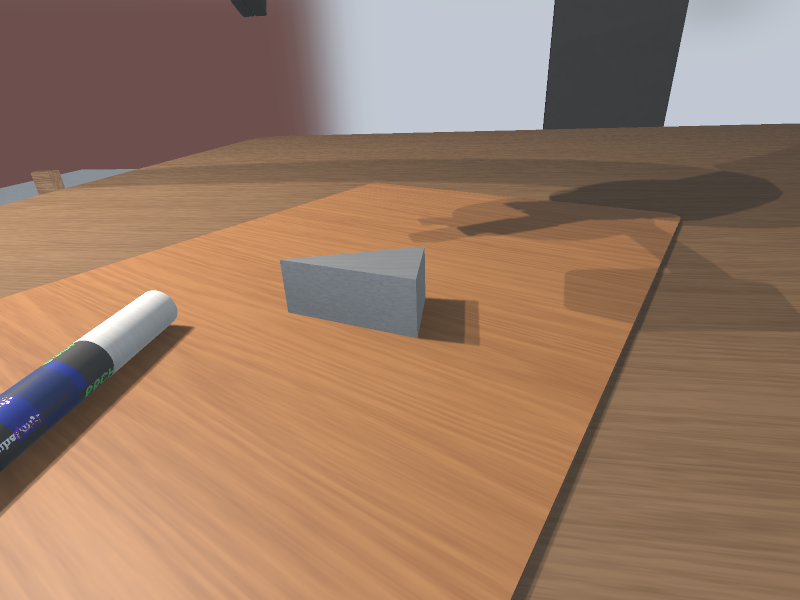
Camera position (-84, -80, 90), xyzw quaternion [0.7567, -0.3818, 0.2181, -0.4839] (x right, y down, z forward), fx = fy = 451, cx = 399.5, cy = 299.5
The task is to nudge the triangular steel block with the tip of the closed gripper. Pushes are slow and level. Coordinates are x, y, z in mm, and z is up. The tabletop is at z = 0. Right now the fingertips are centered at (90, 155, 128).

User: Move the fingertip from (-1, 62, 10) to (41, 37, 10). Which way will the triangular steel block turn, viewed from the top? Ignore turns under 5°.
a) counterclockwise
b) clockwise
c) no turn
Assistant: b
